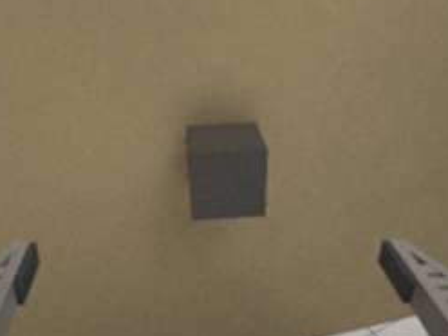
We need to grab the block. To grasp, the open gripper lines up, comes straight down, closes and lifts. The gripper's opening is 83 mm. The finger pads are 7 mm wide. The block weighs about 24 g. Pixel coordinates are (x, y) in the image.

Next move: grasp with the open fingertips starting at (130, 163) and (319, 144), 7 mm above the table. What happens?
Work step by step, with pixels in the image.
Way in: clear.
The fingers overlap it by 20 mm from their tips.
Width at the pads: 30 mm
Once gripped, the pads press on it head-on.
Weight: about 24 g
Center of mass: (224, 170), 4 mm horizontally from the middle of where it's gripped
The pads can hold that.
Answer: It's held firmly, and lifts cleanly.
